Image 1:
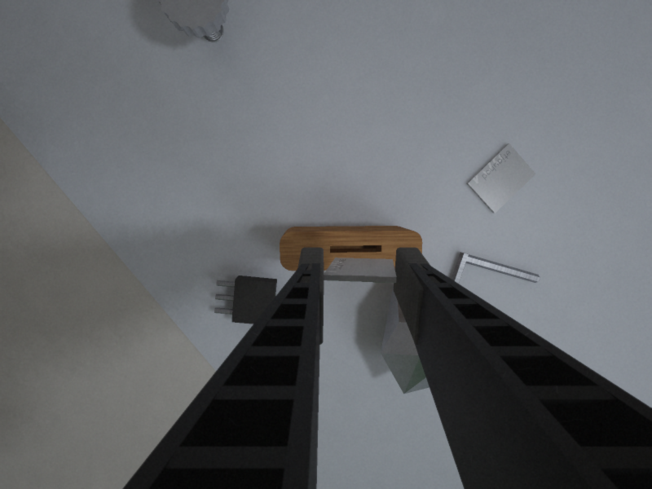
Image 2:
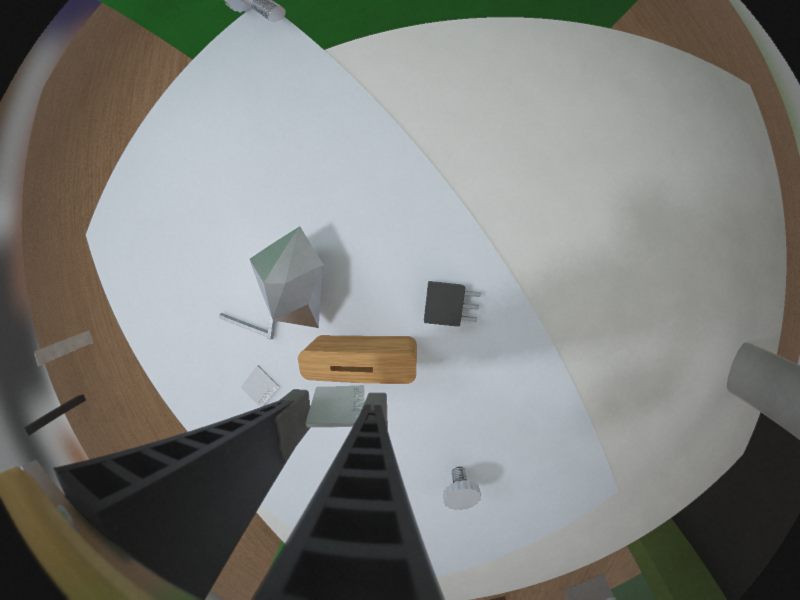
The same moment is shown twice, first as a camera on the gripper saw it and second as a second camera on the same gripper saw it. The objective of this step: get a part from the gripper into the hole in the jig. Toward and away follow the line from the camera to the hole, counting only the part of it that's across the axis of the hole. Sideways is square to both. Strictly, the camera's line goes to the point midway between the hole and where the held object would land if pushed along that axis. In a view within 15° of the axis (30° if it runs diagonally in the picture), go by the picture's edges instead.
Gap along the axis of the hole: 24.6 mm
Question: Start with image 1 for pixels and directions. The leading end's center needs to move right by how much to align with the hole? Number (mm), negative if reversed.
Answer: +0.1
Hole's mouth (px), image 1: [355, 249]
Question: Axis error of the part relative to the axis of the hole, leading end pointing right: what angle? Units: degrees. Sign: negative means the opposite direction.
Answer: +11
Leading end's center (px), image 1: [363, 260]
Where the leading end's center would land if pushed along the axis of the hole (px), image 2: [351, 367]
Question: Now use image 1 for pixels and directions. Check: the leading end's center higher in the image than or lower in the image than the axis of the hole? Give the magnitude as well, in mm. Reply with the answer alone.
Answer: Lower, 1.3 mm
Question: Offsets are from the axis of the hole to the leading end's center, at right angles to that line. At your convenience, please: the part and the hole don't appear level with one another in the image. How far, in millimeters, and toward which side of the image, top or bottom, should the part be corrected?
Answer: Toward the top, 1.3 mm
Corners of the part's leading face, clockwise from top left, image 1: [335, 257], [392, 259], [392, 264], [335, 262]
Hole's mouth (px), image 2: [351, 369]
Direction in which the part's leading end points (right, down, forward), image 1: [0.15, -0.14, 0.98]
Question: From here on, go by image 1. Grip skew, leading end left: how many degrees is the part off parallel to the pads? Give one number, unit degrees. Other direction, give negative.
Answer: -9
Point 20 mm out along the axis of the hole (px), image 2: [342, 385]
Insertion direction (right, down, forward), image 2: [0.05, -0.19, 0.98]
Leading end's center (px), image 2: [340, 387]
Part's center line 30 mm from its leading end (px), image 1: [359, 277]
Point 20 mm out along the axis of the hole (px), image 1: [362, 255]
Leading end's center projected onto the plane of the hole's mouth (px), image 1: [355, 251]
